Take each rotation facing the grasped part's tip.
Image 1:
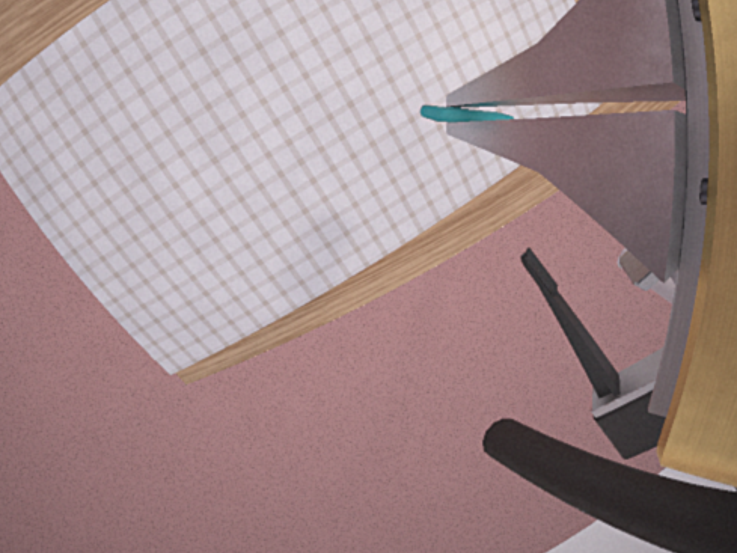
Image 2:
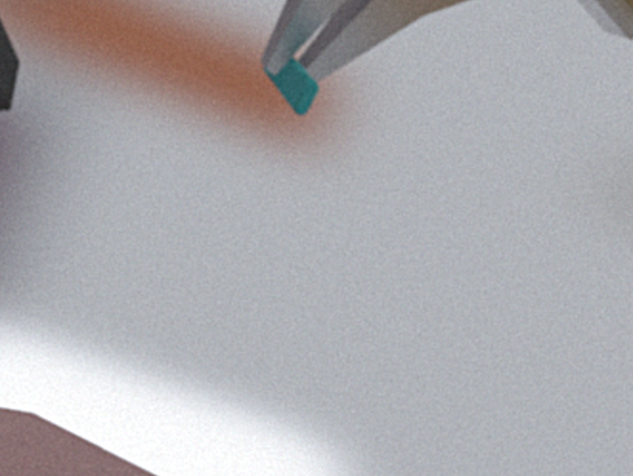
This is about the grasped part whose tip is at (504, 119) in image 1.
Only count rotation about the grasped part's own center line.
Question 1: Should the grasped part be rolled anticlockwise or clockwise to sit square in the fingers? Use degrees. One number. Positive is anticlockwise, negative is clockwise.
-15

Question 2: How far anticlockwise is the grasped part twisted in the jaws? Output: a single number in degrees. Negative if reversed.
15
